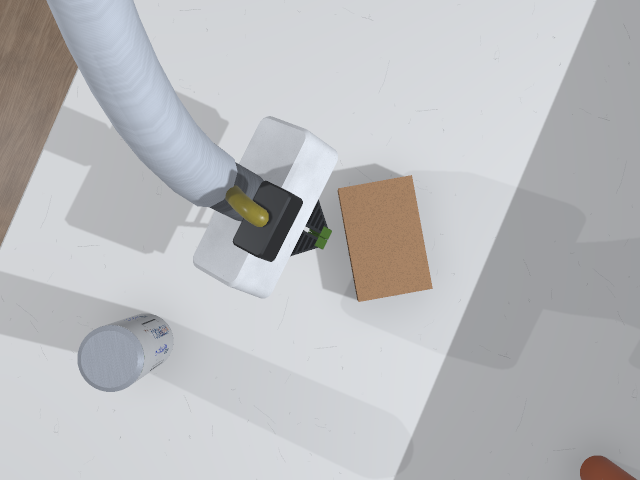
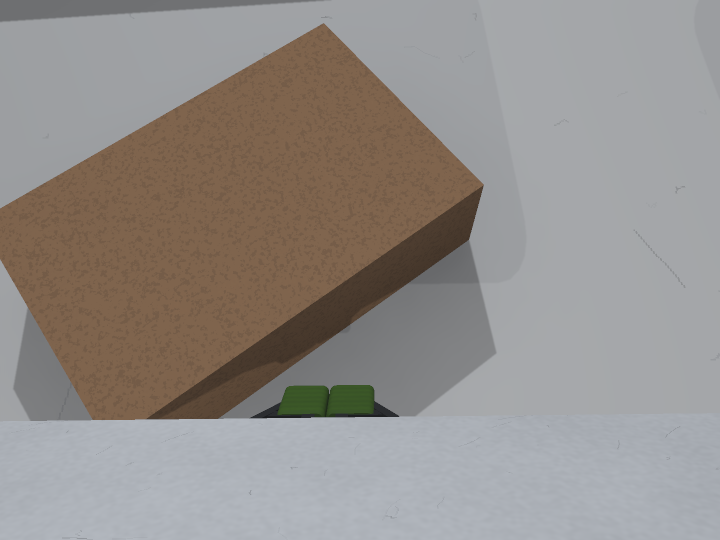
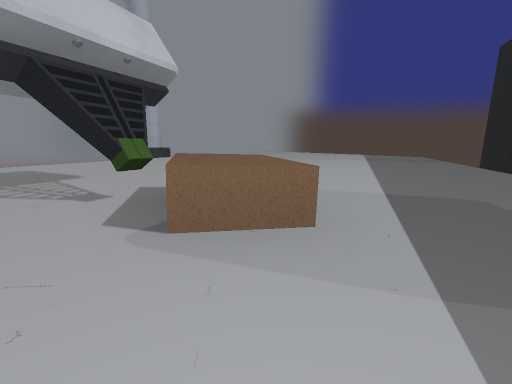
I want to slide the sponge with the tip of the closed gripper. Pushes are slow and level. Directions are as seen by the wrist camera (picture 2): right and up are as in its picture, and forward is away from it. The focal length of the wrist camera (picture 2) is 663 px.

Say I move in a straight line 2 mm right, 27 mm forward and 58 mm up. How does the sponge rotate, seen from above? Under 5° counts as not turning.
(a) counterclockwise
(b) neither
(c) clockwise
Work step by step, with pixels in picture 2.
The push goes from (330, 415) to (344, 174).
In picture 2, it goes mostly up.
The center of mass is at (242, 231). Projected to the push's height, it's at (236, 214).
The push's line passes right of the center of mass.
Pushing up, right of the center of mass, turns it counterclockwise.
Answer: a

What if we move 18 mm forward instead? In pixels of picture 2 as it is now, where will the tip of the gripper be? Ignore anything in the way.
(333, 399)

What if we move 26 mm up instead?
(330, 297)

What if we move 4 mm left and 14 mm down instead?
(312, 475)

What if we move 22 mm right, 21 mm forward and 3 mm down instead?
(421, 408)
